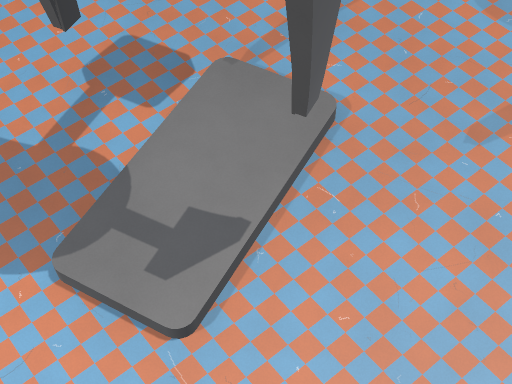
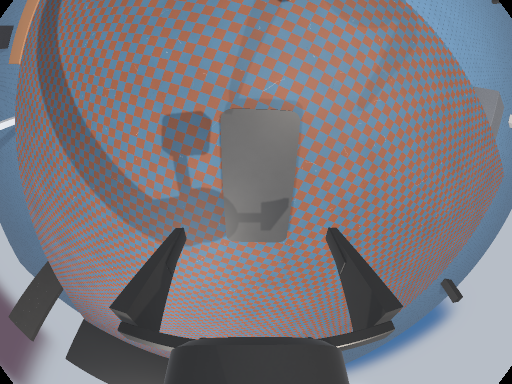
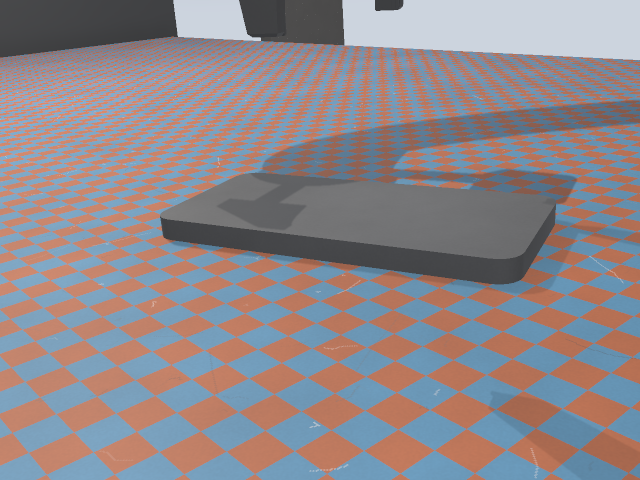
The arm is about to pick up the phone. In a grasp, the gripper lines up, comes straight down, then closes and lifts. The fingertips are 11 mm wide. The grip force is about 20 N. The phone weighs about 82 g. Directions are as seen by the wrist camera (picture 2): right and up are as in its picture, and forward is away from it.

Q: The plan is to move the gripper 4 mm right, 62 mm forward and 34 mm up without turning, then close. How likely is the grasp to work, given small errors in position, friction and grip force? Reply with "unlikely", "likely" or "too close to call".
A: unlikely
